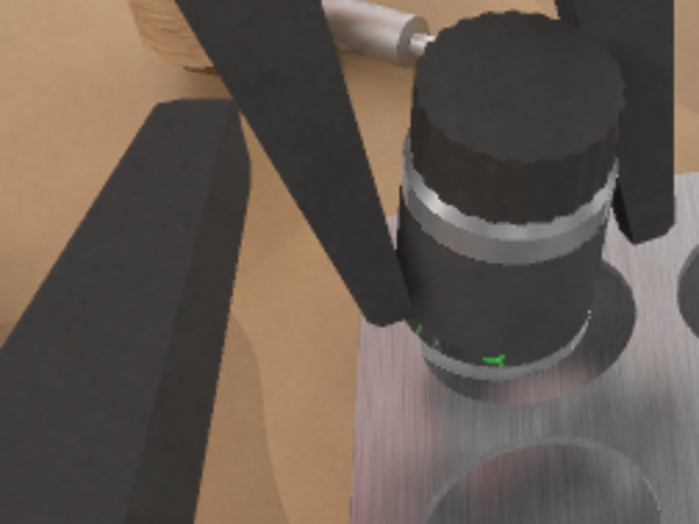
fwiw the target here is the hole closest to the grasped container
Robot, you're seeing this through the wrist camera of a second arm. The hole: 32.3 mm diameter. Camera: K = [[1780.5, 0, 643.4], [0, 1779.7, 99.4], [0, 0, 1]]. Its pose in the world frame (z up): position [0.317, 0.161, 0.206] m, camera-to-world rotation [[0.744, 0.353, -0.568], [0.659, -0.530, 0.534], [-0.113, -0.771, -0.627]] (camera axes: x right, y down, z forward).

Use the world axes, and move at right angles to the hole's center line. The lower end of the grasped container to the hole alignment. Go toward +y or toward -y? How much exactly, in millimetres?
+y, 4.2 mm

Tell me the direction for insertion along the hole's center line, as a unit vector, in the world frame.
[0.00, 0.00, -1.00]

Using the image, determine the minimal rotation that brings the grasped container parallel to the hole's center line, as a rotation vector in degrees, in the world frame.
[5, -15, 0]

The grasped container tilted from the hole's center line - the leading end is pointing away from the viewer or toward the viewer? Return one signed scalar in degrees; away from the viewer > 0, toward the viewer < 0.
10

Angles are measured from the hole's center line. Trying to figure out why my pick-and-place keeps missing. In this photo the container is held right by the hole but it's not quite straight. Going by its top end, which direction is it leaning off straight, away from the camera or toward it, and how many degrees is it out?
Toward the camera, 10°

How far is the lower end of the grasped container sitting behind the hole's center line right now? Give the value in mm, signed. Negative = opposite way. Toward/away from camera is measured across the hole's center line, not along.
-0.6

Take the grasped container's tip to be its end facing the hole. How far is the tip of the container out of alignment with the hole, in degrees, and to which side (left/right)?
13 degrees, left

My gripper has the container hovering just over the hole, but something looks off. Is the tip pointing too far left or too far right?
Too far left.
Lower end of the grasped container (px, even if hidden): (491, 307)
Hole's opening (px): (527, 321)
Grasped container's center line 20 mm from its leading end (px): (502, 219)
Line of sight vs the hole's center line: 45°
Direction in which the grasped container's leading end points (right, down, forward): [-0.14, 0.69, 0.71]
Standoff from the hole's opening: 5.1 mm
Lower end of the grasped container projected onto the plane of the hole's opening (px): (497, 331)
